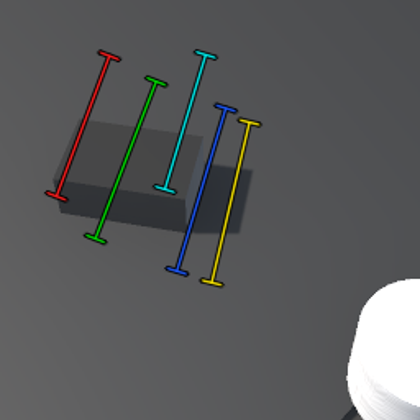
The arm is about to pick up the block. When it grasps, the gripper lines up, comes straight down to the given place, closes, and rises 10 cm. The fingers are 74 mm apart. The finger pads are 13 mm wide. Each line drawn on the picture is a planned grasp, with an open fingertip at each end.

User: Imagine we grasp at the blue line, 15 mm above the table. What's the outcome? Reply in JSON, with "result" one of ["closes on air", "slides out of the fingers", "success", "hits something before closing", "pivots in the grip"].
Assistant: {"result": "success"}
